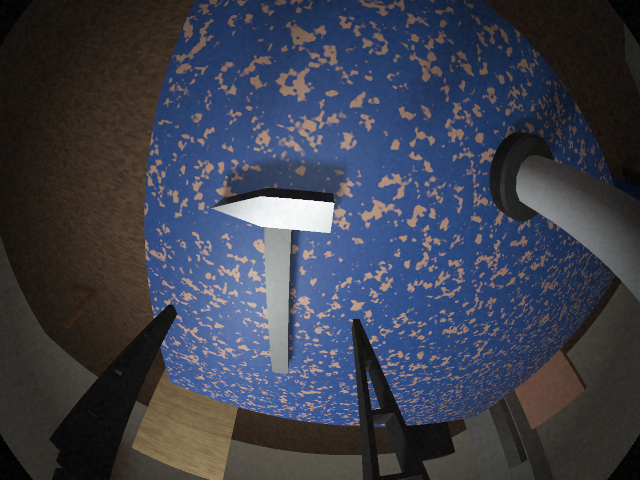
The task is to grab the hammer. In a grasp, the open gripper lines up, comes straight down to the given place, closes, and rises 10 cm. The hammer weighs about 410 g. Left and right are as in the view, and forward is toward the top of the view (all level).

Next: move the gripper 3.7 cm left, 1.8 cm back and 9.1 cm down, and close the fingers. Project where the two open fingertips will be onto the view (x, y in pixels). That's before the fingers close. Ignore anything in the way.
(194, 255) and (299, 260)

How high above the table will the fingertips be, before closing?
0.9 cm

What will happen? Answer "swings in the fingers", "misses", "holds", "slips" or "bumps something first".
swings in the fingers

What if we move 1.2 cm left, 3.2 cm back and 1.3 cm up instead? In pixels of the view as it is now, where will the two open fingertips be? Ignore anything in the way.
(172, 353) and (329, 373)

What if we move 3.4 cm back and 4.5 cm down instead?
(213, 302) and (343, 310)
